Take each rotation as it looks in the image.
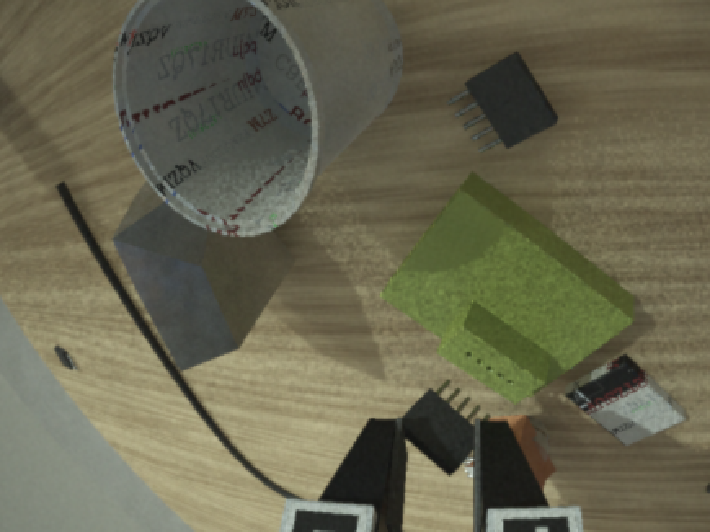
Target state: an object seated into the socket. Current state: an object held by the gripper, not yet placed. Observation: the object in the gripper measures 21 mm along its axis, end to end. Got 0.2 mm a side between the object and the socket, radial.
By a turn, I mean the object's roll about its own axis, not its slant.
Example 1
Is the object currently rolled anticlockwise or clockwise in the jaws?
clockwise
